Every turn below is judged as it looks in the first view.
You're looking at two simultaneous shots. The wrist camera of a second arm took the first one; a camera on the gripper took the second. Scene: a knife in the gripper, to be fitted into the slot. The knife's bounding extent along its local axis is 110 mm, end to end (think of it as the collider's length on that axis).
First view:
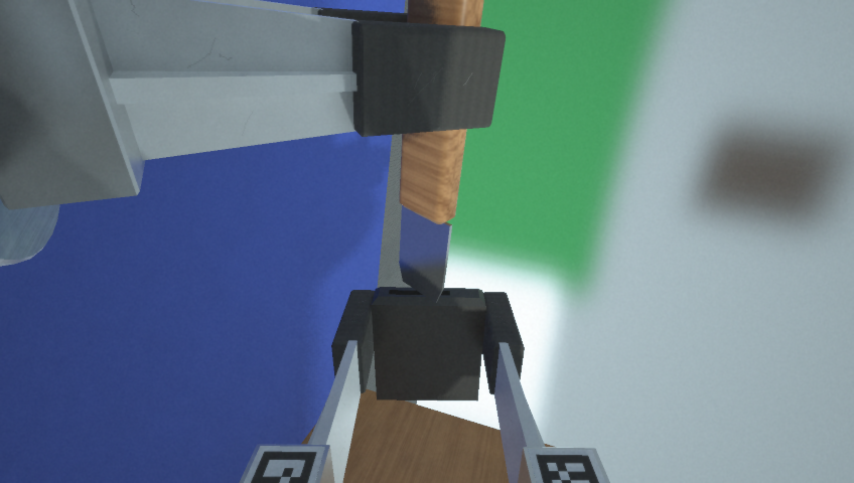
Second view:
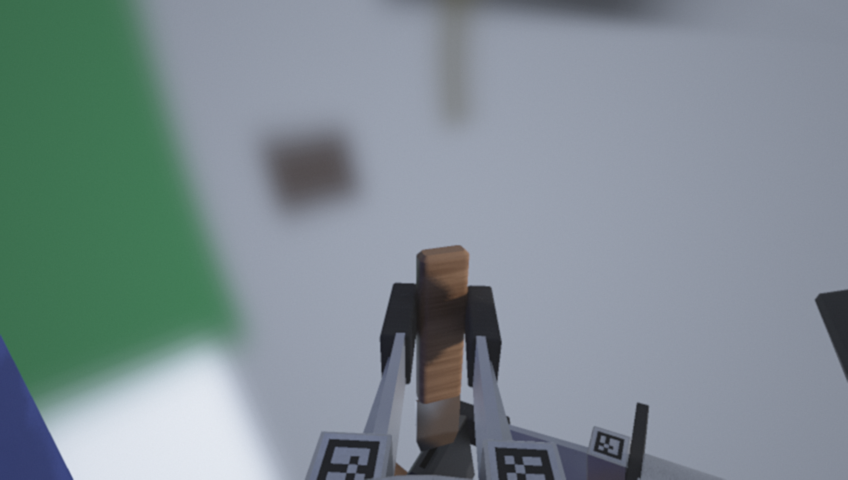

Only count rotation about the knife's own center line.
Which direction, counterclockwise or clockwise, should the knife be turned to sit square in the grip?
Clockwise
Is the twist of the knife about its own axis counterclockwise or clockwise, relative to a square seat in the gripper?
Counterclockwise
